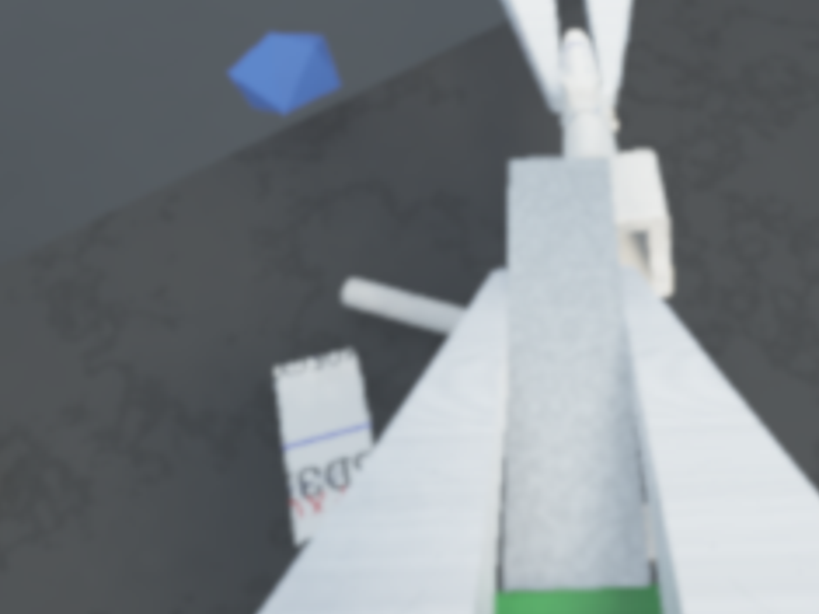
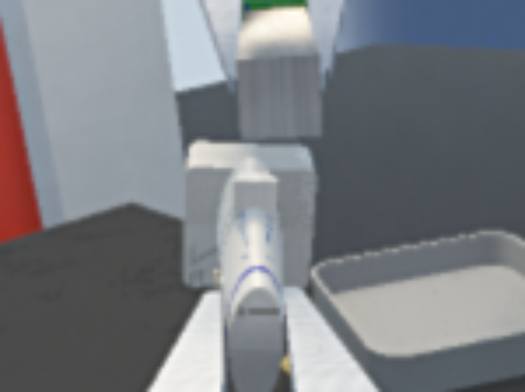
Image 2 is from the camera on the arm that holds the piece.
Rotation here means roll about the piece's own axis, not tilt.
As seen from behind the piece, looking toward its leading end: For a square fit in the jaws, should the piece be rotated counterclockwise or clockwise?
counterclockwise
